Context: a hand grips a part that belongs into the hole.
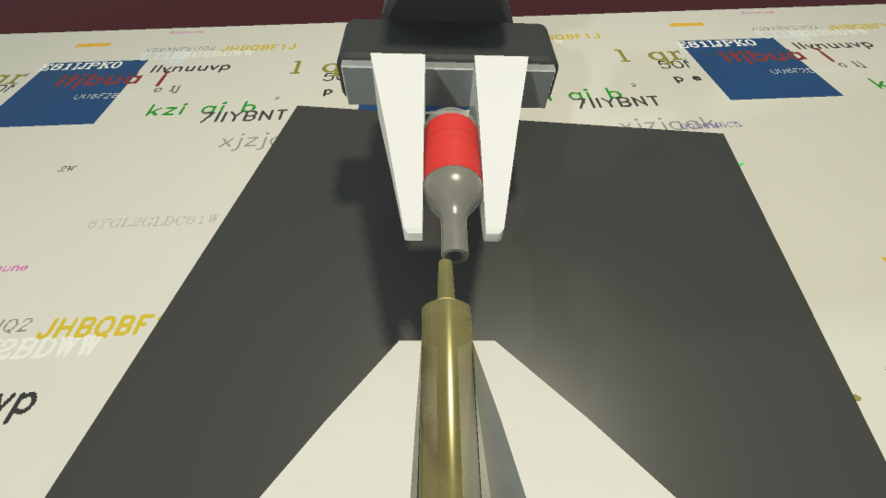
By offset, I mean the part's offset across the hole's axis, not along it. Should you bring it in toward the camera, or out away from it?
Out away from it

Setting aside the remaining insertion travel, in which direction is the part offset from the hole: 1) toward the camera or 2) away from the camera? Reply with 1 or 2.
1

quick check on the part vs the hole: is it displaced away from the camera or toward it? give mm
toward the camera, 2.1 mm

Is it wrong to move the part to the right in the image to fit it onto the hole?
No
